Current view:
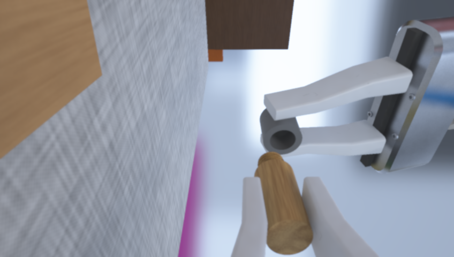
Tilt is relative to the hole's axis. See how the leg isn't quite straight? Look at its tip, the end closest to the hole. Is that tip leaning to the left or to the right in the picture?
Left

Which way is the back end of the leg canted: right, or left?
It's canted right.

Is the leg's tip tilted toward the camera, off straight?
No.

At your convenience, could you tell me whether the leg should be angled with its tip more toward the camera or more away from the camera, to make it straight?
Toward

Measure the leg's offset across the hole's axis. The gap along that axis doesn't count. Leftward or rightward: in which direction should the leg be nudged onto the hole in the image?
Rightward

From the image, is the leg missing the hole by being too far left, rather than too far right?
Yes
